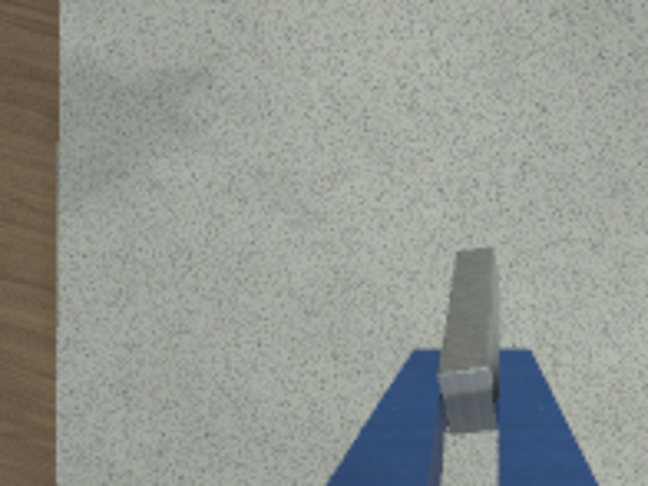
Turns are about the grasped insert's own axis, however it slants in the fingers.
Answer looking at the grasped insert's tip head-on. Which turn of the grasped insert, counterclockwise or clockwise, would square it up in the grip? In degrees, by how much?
Counterclockwise, 8 deg

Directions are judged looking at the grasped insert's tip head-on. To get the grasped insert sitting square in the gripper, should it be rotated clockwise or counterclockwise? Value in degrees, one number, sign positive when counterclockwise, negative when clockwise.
8
